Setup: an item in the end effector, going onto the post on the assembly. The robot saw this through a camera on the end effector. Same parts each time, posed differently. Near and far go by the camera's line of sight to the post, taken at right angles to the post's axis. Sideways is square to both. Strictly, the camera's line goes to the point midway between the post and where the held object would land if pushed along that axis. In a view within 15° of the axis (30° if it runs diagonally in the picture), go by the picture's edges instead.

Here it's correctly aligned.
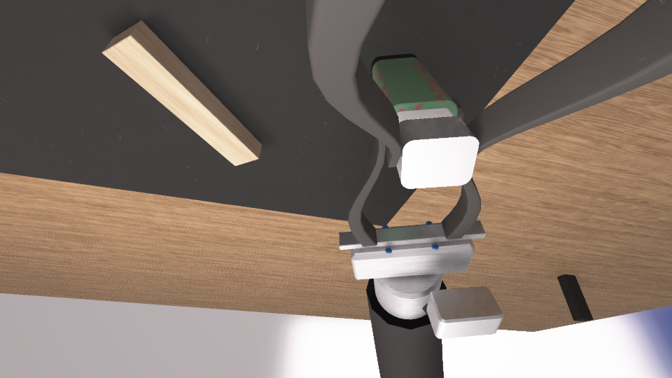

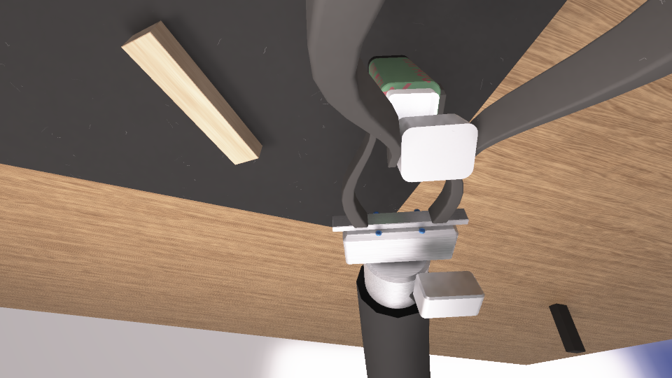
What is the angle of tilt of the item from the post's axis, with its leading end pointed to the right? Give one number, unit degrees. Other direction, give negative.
-3
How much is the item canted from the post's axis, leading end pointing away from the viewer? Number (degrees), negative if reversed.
6
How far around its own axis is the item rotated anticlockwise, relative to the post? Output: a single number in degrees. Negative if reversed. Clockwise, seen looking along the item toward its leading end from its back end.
3
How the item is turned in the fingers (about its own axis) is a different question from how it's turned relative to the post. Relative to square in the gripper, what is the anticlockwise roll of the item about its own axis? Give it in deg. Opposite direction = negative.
0

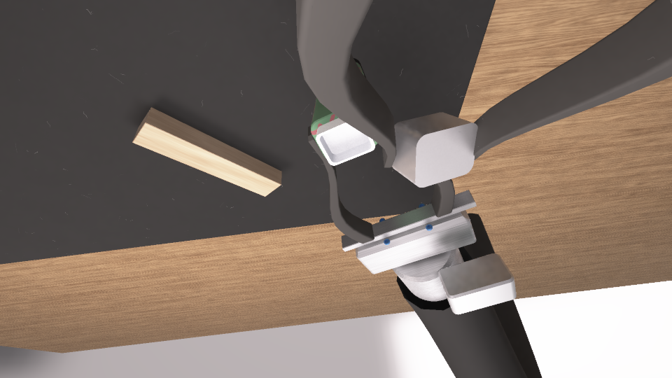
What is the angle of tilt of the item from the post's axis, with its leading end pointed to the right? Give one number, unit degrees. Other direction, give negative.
-23
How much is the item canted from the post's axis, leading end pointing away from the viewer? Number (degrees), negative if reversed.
2
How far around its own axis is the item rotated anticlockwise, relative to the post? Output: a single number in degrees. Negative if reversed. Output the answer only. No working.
-20
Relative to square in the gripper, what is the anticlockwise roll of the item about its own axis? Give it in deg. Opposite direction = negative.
1

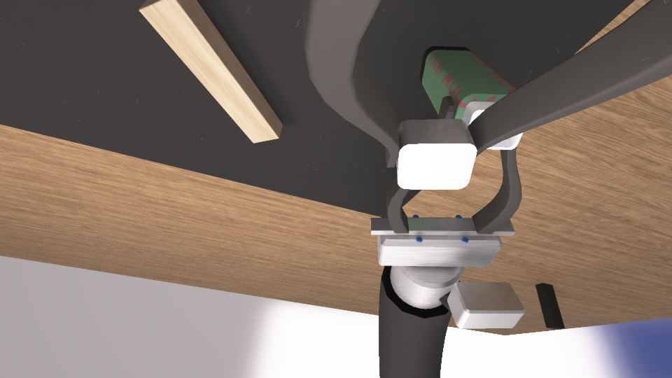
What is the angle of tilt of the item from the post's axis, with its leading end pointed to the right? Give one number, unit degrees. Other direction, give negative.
5
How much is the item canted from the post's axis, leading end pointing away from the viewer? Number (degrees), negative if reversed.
0
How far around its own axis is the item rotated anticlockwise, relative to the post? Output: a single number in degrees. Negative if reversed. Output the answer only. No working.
6
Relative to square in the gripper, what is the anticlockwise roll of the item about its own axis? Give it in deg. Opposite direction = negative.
0

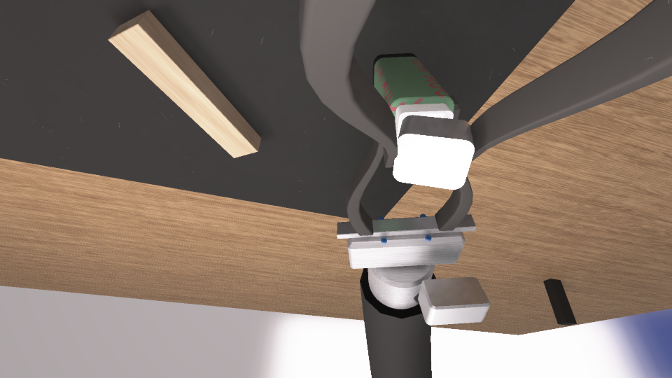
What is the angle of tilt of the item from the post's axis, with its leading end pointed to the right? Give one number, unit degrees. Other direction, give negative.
13
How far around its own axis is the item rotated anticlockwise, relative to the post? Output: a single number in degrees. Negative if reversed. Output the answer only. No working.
-2
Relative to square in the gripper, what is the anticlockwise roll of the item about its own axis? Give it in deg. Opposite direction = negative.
-5

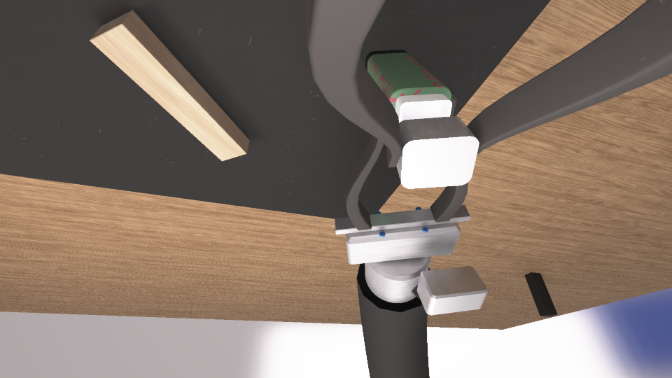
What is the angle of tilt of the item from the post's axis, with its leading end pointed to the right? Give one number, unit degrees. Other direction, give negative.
4
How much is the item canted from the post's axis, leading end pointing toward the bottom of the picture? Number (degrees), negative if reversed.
-1
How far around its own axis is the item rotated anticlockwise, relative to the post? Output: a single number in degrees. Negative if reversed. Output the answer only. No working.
3
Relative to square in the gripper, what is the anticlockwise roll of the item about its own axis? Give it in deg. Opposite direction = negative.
0
